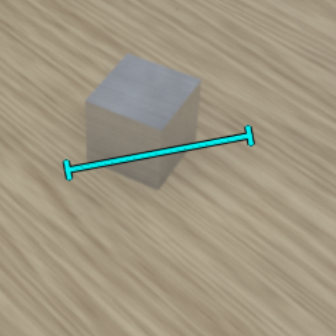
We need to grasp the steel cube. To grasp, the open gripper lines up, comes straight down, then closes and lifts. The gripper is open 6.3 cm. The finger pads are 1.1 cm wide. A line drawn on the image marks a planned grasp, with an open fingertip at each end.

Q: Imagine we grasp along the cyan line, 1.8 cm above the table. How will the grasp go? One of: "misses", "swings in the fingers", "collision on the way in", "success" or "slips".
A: slips
